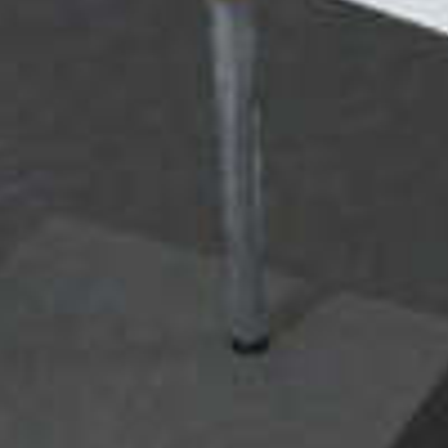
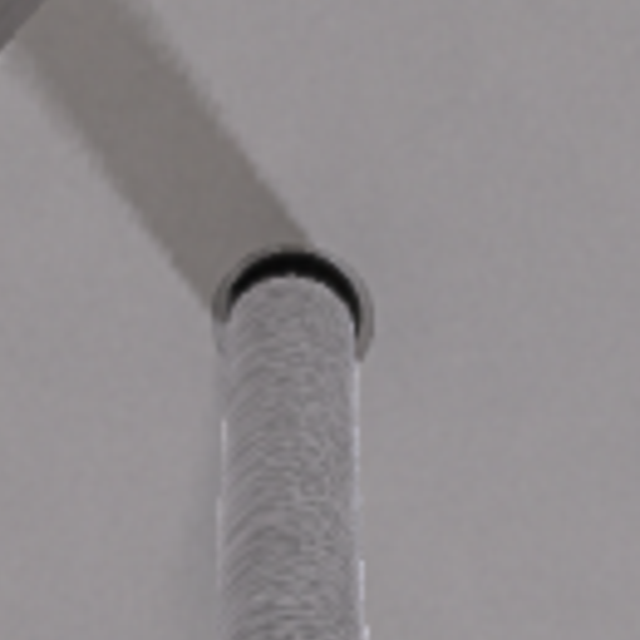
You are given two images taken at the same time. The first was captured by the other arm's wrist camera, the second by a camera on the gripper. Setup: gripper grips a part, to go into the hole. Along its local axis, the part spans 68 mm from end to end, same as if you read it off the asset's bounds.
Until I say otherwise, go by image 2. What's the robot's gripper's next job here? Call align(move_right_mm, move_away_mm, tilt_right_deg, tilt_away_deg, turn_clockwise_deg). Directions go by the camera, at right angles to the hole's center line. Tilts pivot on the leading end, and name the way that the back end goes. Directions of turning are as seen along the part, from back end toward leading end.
align(0.1, 0.1, -2, 0, 0)
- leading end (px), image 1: (250, 333)
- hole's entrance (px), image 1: (250, 341)
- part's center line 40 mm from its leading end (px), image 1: (234, 74)
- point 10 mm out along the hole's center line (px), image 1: (246, 280)
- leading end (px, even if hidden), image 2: (290, 331)
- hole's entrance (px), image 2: (292, 320)
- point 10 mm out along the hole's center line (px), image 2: (284, 431)
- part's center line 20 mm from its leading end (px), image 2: (290, 573)
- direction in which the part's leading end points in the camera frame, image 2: [0.00, -0.44, 0.90]
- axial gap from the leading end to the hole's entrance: 1.2 mm
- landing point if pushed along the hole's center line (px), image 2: (291, 317)
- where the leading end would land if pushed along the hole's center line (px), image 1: (251, 341)
